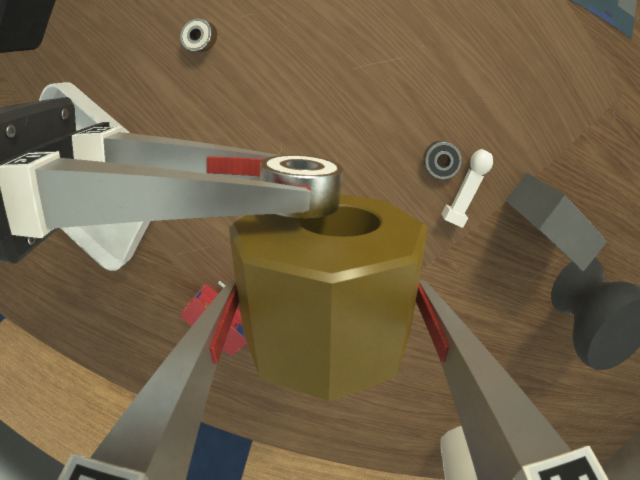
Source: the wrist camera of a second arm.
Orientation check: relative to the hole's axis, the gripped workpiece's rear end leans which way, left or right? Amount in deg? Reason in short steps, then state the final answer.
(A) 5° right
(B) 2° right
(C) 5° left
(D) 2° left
Leading end at (299, 201)
10 mm back along its center line: (301, 173)
If it were straight, that would be at (298, 173)
The difference has a component of 2.8 px right
At about 3.03 px/mm, that's 2.8 / 3.03 = 0.9 mm
Its rear end leans asin(0.9 / 10) = 5° that way, so its leading end points left
So: A
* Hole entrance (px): (340, 218)
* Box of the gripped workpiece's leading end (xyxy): [259, 188, 338, 218]
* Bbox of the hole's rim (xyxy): [299, 204, 380, 235]
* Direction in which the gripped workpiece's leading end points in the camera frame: [-0.09, 0.89, 0.45]
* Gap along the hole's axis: 5.4 mm
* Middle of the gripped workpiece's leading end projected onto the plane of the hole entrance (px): (299, 216)
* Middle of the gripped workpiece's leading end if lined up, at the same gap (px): (340, 203)
